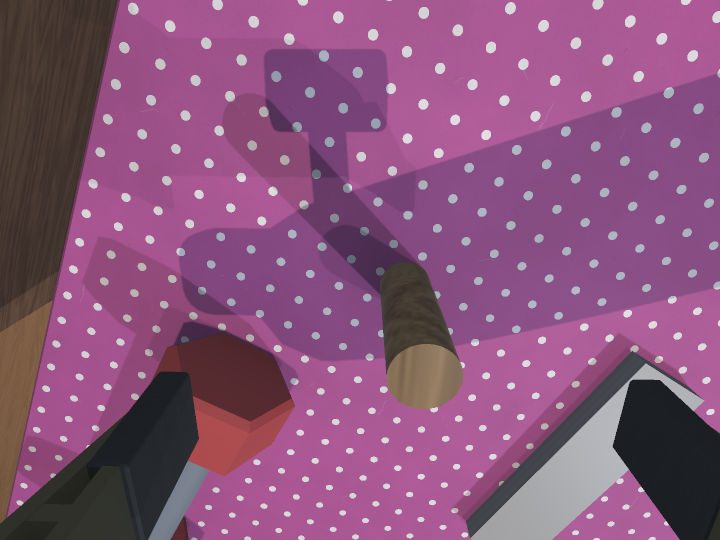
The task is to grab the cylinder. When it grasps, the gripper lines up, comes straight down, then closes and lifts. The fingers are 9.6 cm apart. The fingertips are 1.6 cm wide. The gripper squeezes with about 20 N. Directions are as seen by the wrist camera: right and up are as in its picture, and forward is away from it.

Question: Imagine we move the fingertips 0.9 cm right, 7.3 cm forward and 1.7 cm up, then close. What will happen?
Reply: It's held firmly, and lifts cleanly.

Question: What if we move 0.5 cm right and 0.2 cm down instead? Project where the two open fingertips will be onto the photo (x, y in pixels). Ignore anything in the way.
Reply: [217, 416] and [641, 423]

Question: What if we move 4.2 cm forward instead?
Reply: [244, 365] and [541, 370]

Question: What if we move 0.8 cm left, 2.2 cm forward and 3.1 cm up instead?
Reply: [195, 271] and [543, 276]

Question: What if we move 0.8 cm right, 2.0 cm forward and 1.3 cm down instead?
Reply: [250, 432] and [604, 438]

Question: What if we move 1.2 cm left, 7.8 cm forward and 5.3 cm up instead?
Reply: [237, 215] and [475, 218]

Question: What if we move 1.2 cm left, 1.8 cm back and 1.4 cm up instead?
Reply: [92, 361] and [612, 370]
